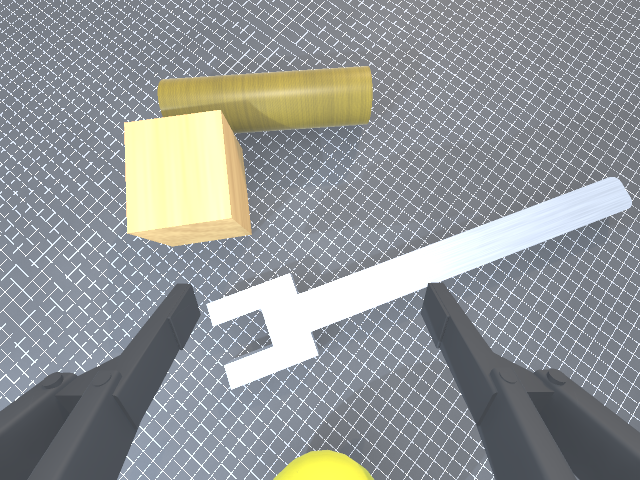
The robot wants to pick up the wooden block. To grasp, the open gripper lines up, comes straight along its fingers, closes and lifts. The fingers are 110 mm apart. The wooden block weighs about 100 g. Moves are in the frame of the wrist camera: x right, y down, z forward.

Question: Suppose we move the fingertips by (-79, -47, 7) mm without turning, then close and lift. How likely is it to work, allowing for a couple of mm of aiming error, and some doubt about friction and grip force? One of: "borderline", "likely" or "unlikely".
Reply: unlikely

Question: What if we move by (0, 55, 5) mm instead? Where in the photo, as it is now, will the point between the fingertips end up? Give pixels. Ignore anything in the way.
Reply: (310, 406)

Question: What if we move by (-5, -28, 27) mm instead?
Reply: (302, 241)

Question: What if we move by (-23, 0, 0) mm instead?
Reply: (262, 299)
